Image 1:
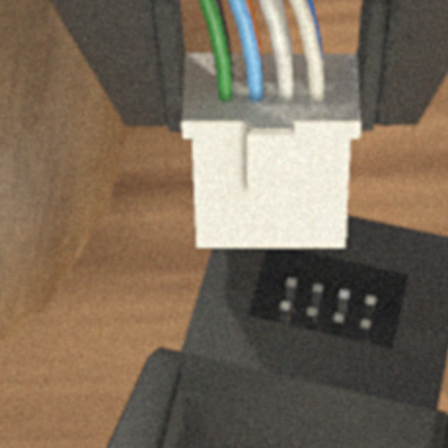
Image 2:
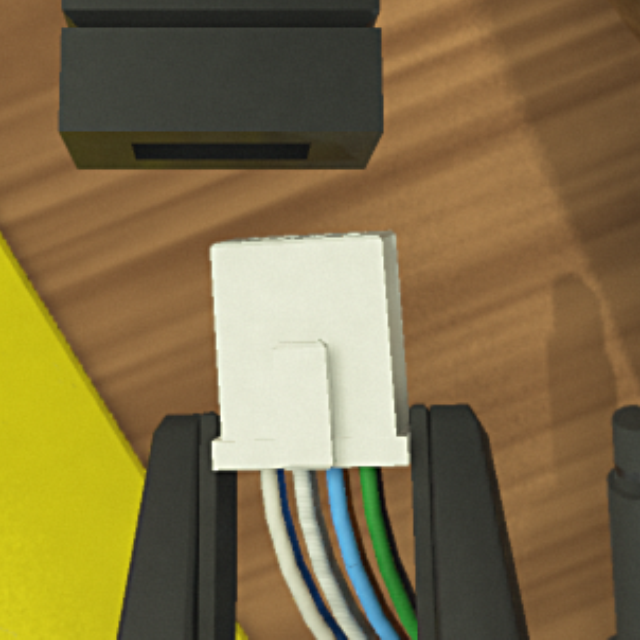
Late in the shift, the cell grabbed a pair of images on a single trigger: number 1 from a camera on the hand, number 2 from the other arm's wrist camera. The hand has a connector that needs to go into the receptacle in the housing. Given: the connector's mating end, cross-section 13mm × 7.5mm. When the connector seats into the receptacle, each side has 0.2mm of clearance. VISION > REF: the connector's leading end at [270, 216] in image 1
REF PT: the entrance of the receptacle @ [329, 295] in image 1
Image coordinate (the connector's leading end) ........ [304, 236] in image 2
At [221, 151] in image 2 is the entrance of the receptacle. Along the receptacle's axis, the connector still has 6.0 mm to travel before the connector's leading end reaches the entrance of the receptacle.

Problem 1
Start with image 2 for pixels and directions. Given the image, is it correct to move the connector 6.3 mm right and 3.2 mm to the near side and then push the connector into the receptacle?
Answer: Not yet. That move goes the wrong way. Swing the connector's rear end 3° left and 9° to the near side, pivoting on its leading end. Roll it 14° clockwise, as seen from its rear end. Move the connector 6.3 mm left and 3.2 mm to the near side. Then slide it straight in.
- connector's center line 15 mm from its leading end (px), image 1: [271, 98]
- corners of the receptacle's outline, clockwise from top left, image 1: [268, 243], [408, 274], [392, 349], [247, 315]
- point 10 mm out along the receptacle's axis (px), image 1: [335, 238]
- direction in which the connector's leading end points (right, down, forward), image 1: [0.00, 0.73, 0.69]
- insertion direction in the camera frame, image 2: [0.00, -0.95, 0.31]
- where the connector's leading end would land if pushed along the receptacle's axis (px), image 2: [303, 157]
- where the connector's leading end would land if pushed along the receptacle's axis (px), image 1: [269, 251]
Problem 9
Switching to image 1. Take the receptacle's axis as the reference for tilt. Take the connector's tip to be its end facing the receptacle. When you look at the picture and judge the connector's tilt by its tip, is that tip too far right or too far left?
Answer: The tip is too far right.
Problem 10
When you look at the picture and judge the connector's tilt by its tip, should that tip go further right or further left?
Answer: The tip should go further left.
